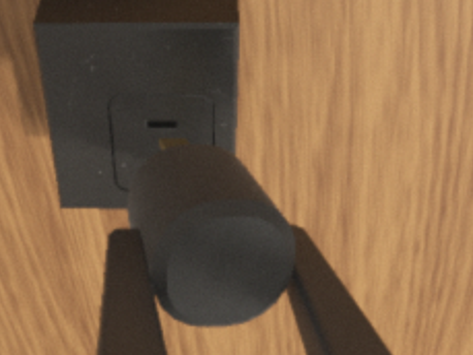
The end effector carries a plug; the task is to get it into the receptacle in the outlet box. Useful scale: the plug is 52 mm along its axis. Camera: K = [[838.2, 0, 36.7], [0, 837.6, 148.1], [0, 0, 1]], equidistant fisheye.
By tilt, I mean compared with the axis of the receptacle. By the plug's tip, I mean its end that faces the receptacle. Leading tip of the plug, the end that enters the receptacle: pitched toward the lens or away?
Away
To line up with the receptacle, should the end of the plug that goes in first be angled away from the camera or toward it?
toward
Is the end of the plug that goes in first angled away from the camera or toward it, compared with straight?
away
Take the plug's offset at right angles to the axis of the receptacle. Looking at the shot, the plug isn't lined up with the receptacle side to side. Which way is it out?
Right
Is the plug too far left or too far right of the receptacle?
right
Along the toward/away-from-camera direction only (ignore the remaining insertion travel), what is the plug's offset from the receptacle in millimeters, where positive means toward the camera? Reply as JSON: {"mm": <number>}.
{"mm": 2}
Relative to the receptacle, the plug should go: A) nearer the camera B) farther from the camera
B
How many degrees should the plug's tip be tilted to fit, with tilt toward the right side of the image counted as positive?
13°
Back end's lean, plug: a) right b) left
a
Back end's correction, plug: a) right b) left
b
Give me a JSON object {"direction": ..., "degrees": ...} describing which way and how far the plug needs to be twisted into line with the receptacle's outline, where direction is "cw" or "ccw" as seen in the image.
{"direction": "ccw", "degrees": 7}
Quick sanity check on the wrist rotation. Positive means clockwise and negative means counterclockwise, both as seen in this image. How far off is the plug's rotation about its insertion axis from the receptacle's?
7°
